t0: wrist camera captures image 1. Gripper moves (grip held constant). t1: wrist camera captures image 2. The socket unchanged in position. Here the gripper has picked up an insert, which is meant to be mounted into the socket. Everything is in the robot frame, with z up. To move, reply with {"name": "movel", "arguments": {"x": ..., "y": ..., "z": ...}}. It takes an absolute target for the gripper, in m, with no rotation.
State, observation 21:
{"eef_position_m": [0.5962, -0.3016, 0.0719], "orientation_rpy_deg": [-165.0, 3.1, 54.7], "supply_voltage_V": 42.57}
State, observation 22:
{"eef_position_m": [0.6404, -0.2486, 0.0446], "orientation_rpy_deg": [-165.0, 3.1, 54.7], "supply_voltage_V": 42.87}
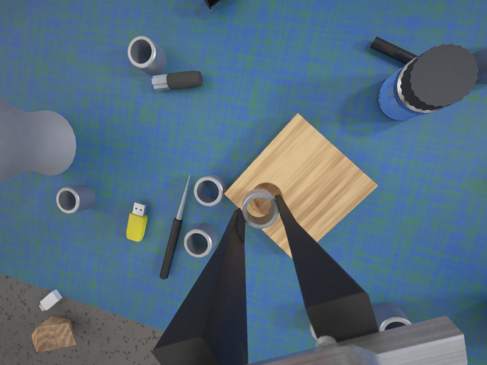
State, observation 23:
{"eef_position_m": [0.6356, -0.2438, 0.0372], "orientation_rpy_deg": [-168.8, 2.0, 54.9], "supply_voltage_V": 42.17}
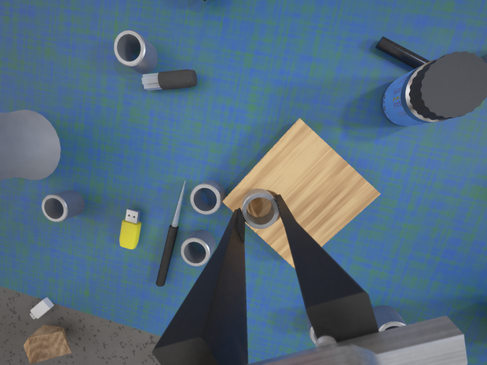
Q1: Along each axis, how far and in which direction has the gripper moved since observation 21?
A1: [0.0394, 0.0578, -0.0347]
